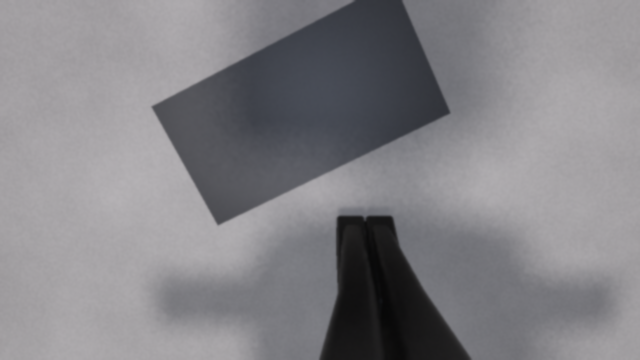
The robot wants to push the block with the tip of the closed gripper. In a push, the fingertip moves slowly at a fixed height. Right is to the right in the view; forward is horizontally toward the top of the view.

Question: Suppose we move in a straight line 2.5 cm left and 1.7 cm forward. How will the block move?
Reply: It slides, and turns clockwise by about 25° (seen from above).
